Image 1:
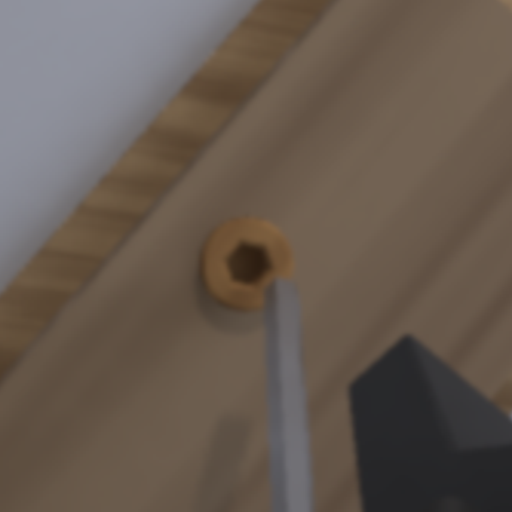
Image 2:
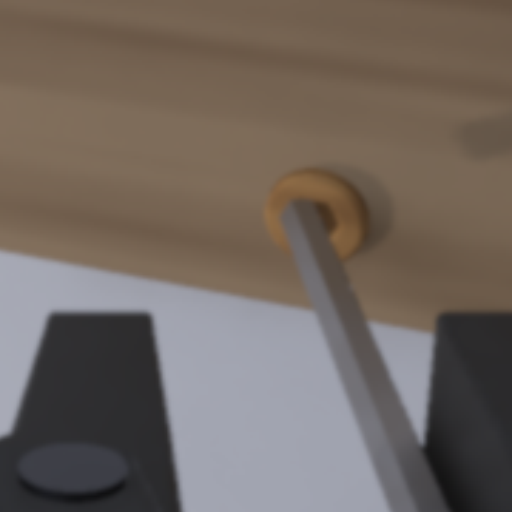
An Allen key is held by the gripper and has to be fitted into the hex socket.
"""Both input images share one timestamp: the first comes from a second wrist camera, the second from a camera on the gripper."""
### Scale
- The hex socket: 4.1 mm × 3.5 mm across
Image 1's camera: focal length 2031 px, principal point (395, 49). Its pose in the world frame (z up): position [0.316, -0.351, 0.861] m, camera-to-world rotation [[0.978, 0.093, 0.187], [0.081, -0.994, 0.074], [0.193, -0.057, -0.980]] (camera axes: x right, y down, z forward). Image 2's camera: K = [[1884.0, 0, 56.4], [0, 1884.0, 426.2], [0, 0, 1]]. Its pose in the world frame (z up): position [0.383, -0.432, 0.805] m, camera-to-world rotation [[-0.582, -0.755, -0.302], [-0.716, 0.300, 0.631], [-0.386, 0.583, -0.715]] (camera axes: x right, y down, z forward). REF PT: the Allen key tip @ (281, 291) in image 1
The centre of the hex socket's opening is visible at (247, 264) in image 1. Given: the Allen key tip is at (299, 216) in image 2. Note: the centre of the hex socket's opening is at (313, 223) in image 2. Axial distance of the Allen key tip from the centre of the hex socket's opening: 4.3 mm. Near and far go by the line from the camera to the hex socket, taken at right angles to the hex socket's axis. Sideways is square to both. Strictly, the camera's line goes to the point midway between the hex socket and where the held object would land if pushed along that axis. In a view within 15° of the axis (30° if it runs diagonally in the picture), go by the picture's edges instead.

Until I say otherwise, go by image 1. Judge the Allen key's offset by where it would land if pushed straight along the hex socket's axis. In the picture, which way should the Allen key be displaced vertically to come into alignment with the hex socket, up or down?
Up

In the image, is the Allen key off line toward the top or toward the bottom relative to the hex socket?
Toward the bottom
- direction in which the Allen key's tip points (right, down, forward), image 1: [-0.08, -0.40, 0.91]
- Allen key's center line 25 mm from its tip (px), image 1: (290, 460)

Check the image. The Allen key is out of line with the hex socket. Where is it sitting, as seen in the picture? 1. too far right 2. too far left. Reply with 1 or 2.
1

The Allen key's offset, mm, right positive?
2 mm

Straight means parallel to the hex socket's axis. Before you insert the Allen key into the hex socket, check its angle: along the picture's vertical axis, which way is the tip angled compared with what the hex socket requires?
Up

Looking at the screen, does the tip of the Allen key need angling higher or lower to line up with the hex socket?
Lower
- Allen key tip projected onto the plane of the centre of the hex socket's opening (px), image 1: (274, 288)
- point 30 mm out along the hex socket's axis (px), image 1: (297, 284)
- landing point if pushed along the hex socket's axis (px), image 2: (316, 188)

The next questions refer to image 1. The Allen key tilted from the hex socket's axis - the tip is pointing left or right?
right

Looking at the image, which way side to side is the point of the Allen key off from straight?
Right
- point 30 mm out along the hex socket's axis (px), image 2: (185, 448)

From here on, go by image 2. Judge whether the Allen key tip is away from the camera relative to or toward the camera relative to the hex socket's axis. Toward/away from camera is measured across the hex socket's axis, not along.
toward
